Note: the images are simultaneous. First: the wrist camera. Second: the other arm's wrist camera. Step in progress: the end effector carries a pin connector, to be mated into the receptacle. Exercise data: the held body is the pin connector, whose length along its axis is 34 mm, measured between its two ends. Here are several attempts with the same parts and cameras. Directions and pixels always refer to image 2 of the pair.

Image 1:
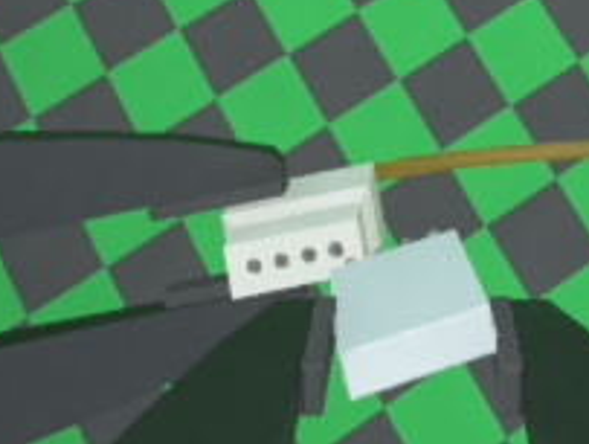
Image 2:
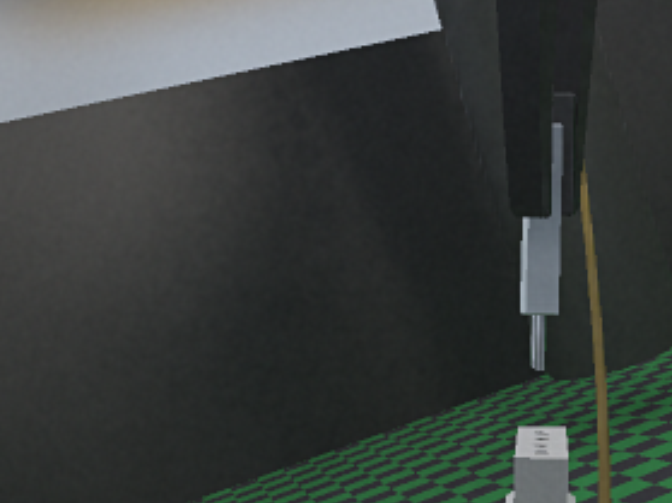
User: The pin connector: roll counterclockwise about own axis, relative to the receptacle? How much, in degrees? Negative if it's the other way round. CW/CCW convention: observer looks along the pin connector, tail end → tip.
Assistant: +4.3
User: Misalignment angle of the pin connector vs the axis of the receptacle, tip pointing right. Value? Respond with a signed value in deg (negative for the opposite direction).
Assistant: -0.4
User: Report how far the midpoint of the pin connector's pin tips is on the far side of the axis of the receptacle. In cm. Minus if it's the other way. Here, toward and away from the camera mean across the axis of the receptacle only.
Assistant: +1.29
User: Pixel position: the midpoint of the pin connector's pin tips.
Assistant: (536, 367)
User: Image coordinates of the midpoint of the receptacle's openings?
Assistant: (541, 441)

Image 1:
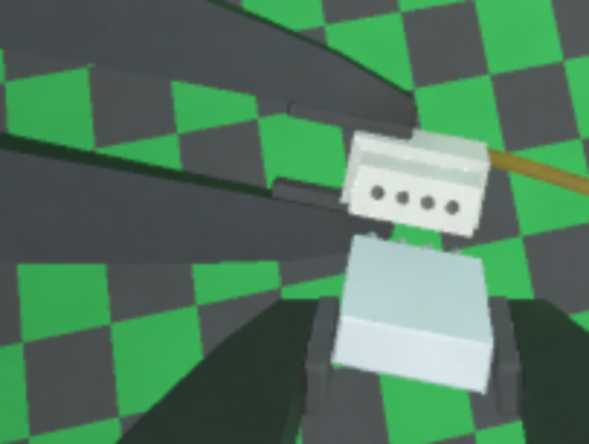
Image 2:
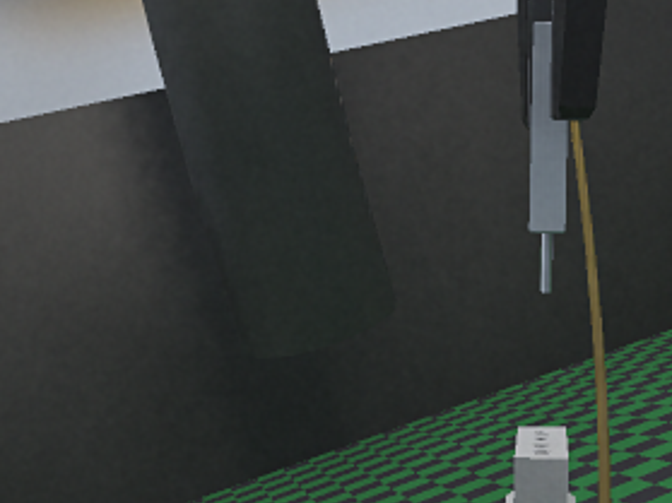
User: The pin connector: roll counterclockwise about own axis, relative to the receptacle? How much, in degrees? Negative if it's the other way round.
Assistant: 0.0
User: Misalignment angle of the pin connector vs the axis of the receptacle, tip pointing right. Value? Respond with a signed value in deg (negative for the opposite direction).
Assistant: 0.0
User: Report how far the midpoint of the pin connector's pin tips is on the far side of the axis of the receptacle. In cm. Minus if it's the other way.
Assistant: 0.00
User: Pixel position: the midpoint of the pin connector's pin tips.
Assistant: (546, 287)
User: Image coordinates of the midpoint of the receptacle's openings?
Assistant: (541, 441)

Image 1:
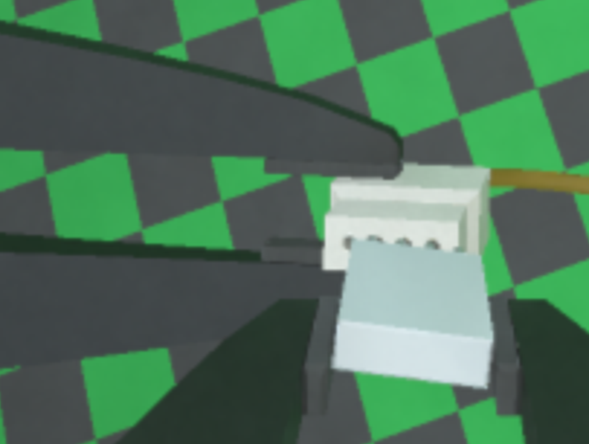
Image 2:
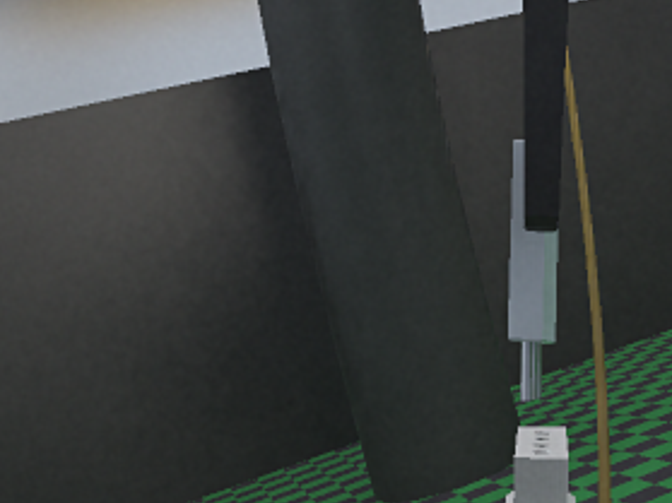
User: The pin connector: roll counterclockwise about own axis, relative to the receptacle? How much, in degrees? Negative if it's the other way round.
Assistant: -7.1
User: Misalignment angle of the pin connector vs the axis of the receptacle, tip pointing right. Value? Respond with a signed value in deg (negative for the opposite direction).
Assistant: -0.2
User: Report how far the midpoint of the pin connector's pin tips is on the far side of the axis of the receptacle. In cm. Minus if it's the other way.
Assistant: +0.37
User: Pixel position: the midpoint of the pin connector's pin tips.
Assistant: (531, 399)
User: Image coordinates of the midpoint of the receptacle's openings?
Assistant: (541, 441)

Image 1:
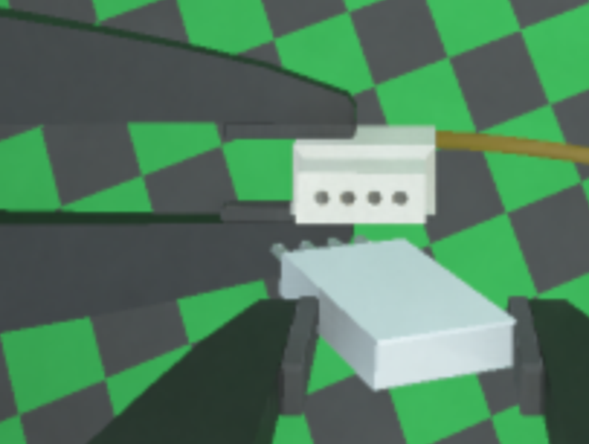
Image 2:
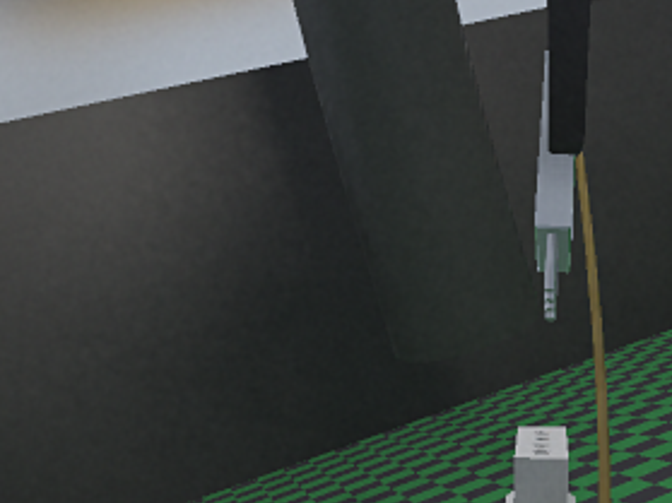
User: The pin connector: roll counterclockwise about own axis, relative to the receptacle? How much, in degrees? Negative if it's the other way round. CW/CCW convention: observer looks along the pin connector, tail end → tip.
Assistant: -1.8
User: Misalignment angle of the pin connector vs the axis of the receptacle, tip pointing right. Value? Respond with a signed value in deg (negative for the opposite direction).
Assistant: -2.0
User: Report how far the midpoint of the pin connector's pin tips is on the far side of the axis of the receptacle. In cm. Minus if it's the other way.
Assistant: -0.42
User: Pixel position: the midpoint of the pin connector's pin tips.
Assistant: (549, 305)
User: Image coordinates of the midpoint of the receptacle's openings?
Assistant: (541, 441)

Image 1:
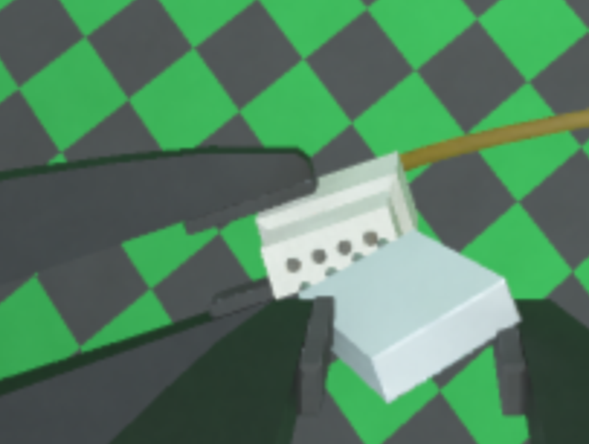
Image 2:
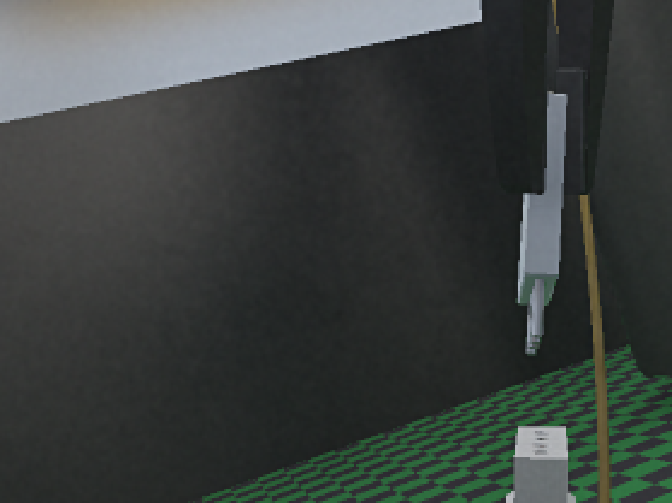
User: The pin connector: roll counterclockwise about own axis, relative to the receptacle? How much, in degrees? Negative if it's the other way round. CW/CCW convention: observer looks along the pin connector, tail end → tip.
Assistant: +4.3
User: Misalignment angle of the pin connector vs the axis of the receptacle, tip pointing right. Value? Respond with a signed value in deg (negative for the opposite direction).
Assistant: -1.9
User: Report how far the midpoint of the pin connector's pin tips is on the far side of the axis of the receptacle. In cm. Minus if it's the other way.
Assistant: +0.28
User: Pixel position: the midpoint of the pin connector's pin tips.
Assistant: (533, 345)
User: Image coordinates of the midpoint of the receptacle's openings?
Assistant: (541, 441)
